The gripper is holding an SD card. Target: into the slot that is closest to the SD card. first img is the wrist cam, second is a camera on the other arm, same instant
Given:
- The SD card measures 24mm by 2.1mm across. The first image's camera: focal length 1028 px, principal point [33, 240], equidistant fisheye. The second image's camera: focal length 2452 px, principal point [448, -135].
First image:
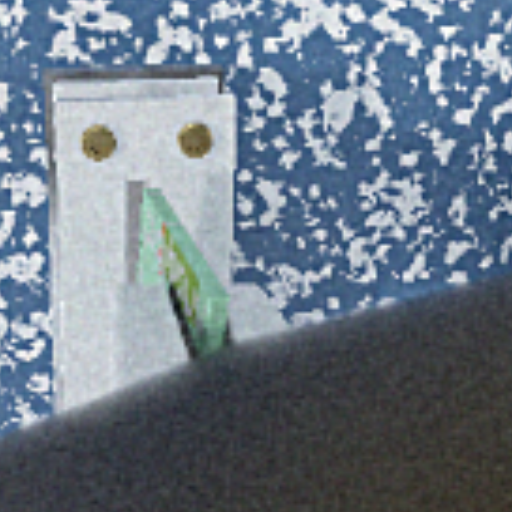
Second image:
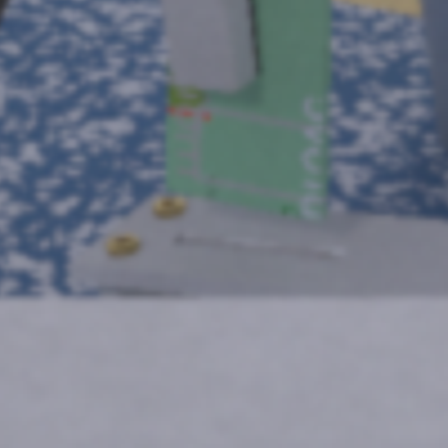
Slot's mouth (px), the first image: [137, 267]
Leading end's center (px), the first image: [144, 273]
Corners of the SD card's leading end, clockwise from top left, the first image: [142, 187], [158, 187], [146, 352], [131, 352]
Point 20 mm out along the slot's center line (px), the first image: [152, 325]
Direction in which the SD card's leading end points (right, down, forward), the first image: [-0.11, -0.39, 0.91]
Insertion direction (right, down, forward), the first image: [0.00, -0.32, 0.95]
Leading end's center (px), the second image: [245, 204]
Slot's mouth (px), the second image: [257, 246]
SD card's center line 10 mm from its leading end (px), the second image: [246, 133]
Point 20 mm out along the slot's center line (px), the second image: [241, 108]
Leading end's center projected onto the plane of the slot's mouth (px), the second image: [250, 244]
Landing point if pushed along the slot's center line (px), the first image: [140, 258]
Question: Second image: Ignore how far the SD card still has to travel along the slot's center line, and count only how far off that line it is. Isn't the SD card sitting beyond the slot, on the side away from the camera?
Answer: Yes
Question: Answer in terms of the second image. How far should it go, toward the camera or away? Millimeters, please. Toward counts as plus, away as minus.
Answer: +1.1 mm
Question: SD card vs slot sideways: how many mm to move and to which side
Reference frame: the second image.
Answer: 0.9 mm, right
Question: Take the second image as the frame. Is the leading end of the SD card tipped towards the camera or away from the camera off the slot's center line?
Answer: Towards
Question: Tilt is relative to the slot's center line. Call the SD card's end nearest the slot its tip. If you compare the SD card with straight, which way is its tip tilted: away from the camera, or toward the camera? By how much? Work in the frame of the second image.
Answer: Toward the camera, 3 degrees
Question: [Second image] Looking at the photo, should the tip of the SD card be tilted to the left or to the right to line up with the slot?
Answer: To the right.
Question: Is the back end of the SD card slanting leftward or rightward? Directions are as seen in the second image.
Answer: It slants rightward.
